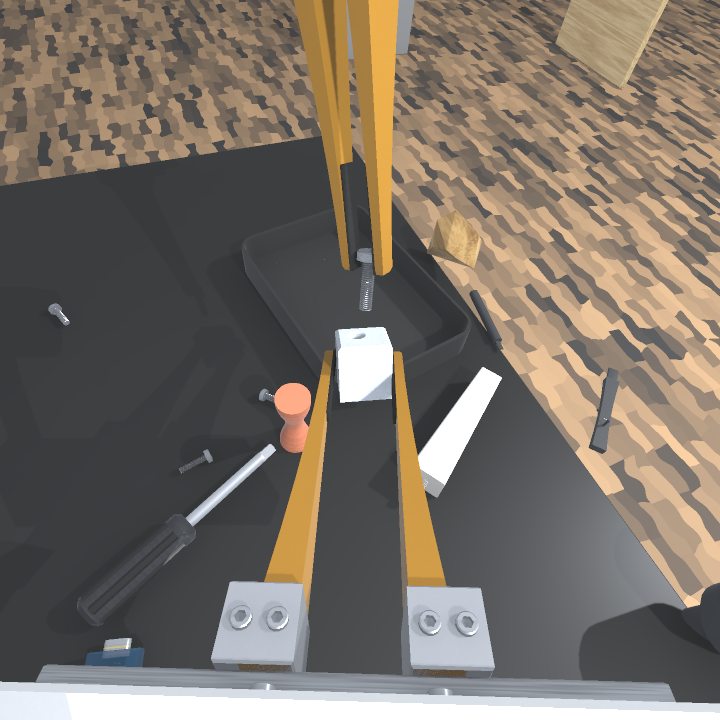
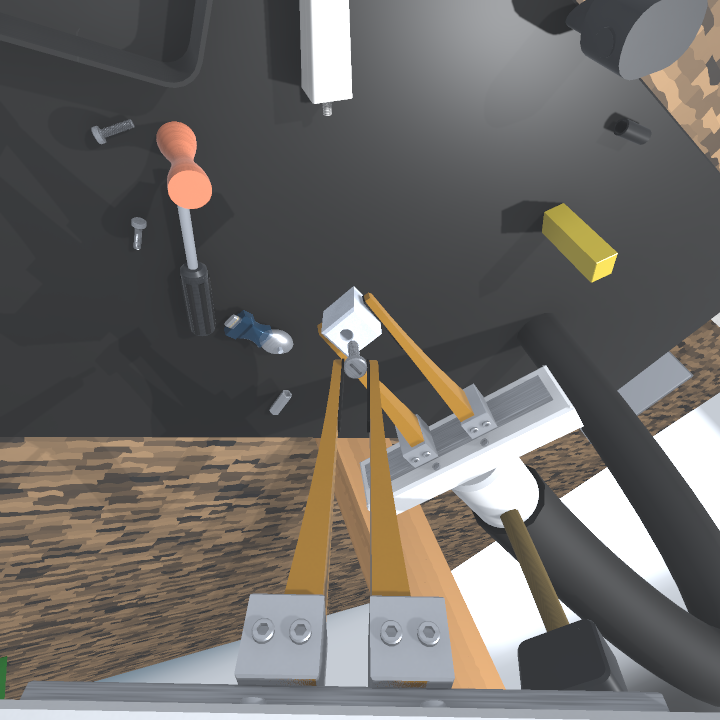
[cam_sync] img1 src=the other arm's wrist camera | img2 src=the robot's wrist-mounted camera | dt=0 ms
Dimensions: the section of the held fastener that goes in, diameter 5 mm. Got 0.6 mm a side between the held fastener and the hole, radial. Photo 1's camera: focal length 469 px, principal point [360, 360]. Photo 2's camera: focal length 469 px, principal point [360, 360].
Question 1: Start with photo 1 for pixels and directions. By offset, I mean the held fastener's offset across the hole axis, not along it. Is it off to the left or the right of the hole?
right
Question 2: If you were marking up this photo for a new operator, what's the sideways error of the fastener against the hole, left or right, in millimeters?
Right, 3.6 mm
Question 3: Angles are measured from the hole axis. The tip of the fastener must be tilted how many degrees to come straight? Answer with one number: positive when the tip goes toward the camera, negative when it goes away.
-3°
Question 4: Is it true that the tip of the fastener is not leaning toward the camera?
No
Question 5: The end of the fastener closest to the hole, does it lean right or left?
It leans left.
